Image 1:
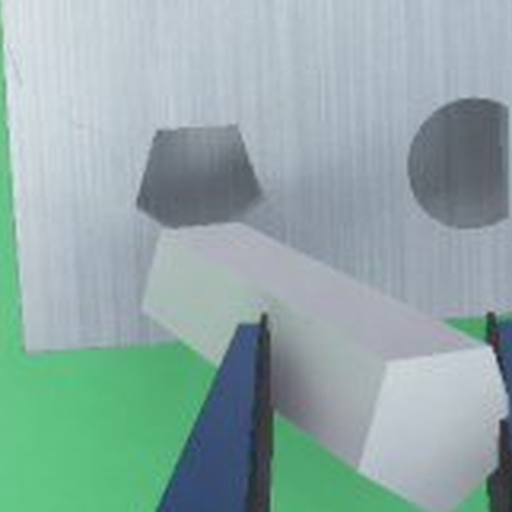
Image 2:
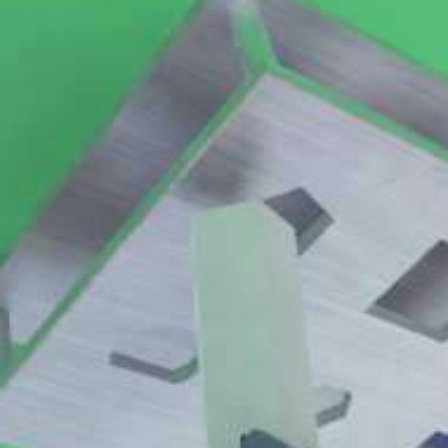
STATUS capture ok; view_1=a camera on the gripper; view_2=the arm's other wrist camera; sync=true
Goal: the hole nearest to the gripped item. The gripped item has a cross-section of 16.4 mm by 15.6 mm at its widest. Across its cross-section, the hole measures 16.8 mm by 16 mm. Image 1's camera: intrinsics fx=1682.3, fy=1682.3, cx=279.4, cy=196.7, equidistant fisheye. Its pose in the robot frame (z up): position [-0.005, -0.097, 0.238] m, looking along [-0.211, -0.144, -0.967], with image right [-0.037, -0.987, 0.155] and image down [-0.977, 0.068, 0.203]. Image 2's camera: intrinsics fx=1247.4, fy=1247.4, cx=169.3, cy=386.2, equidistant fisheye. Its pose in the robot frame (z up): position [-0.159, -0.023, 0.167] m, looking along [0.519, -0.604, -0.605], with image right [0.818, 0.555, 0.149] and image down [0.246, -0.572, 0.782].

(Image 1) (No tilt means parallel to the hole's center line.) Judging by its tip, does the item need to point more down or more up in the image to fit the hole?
up
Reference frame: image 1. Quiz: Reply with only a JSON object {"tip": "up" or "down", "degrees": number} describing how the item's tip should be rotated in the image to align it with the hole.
{"tip": "up", "degrees": 2}
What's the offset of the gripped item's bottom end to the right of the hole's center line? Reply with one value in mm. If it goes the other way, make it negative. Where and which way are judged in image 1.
-0.4
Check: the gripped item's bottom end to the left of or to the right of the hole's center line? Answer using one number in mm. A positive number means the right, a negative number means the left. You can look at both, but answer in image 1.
-0.4
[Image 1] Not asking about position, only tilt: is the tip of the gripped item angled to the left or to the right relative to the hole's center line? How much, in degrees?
Left, 12°
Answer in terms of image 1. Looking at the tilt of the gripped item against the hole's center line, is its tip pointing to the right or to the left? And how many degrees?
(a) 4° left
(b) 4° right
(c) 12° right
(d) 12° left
d
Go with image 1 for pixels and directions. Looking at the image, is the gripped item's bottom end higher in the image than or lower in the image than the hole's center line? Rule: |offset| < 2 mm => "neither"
Lower
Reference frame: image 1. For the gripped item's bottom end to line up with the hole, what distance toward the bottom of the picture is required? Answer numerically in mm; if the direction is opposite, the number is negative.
-11.2
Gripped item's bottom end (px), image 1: [202, 280]
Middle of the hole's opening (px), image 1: [199, 182]
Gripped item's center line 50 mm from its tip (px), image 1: [367, 383]
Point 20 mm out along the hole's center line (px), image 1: [217, 216]
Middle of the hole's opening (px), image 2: [282, 226]
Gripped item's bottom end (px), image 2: [237, 230]
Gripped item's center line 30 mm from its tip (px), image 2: [253, 410]
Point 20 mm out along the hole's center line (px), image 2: [309, 320]
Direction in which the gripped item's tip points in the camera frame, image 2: [-0.05, -0.89, 0.44]
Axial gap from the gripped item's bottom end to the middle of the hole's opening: 6.6 mm
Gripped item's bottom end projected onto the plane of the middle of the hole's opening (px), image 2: [229, 200]
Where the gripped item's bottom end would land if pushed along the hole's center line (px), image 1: [196, 267]
